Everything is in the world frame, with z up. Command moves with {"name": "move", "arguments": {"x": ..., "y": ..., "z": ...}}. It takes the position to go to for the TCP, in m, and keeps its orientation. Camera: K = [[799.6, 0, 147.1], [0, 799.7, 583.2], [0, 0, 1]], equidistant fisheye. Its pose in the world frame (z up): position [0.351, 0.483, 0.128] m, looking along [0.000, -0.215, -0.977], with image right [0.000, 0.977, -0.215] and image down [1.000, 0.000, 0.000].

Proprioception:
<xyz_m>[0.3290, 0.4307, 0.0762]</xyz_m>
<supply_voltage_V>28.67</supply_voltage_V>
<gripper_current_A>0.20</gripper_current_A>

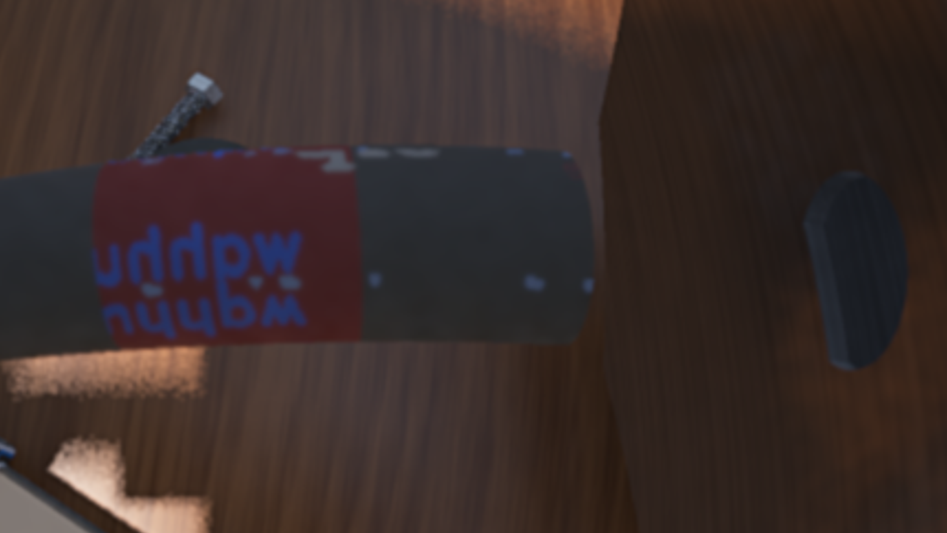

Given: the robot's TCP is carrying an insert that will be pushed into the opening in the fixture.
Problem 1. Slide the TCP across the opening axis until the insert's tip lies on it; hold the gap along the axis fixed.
{"name": "move", "arguments": {"x": 0.3281, "y": 0.4307, "z": 0.0761}}
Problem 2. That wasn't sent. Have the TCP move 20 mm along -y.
{"name": "move", "arguments": {"x": 0.3290, "y": 0.4107, "z": 0.0762}}
